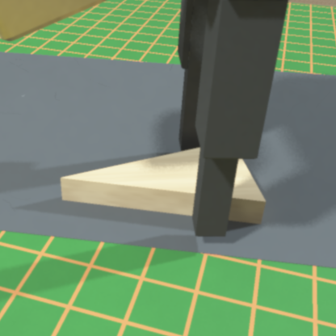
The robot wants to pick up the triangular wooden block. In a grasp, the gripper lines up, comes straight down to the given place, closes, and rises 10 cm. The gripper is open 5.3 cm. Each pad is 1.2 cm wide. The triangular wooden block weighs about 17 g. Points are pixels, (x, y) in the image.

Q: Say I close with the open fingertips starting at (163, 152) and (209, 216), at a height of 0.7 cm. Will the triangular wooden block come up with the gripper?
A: Yes.
